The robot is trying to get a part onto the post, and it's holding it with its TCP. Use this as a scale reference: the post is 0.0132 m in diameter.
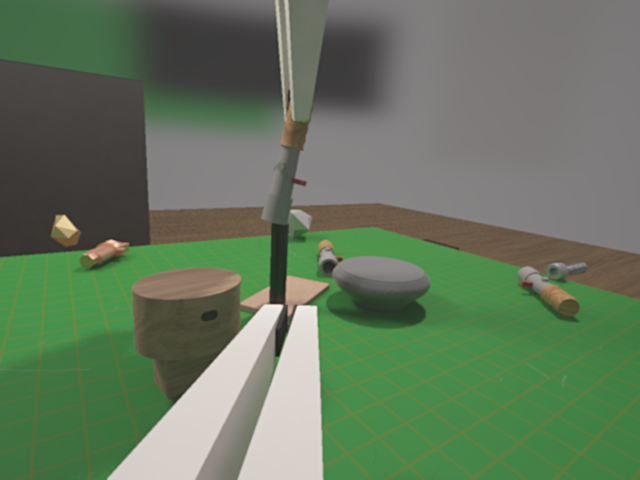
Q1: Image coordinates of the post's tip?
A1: (280, 223)

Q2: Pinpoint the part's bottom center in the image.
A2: (274, 221)

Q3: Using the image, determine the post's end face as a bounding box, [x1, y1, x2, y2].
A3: [271, 222, 289, 225]

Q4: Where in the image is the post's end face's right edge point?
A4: (289, 224)

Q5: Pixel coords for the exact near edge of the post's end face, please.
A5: (280, 225)

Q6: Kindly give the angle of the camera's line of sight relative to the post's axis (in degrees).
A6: 79 degrees

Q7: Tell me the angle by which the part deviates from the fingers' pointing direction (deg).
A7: 12 degrees

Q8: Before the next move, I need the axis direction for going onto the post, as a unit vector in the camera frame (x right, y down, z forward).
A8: [-0.06, 0.97, 0.22]

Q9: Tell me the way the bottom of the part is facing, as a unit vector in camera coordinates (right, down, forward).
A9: [-0.25, 0.96, 0.15]

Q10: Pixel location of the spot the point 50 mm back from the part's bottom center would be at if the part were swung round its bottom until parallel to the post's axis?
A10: (276, 151)

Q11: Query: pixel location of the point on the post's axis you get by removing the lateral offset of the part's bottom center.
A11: (280, 220)

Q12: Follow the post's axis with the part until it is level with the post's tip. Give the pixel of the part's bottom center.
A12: (274, 224)

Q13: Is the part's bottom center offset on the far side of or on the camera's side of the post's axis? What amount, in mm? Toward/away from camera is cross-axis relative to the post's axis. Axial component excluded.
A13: Unclear from this view: somewhere between 6.0 mm to the camera's side and 11.0 mm to the far side. A closer look or another angle would help.

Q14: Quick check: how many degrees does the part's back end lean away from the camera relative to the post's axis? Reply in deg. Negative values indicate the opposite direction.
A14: 3

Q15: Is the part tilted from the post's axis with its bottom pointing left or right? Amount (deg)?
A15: left, 11 degrees

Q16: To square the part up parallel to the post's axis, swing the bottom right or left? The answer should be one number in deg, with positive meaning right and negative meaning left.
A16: 11
